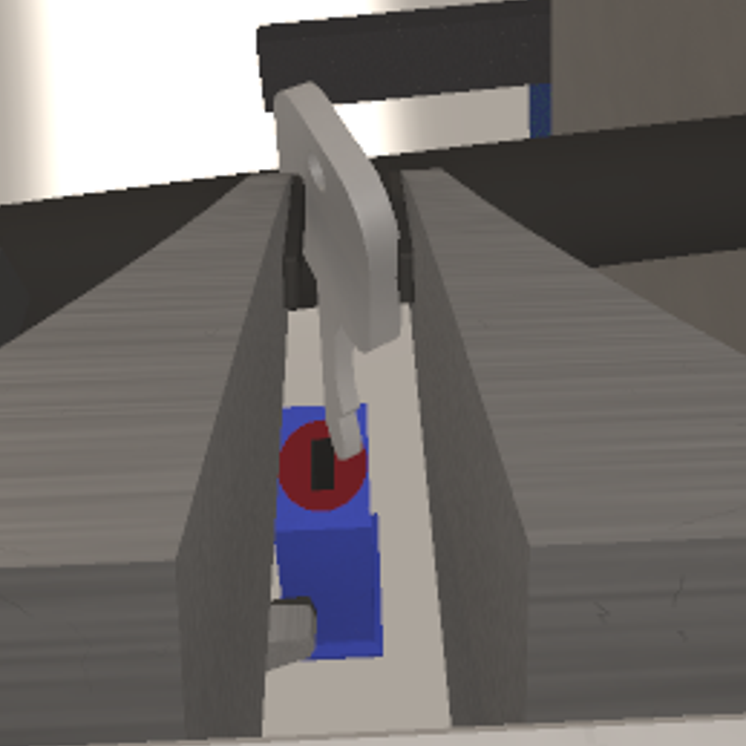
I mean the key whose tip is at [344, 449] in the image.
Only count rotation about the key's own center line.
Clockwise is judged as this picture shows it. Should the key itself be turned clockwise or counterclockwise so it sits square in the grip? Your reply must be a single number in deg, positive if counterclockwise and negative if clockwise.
-25
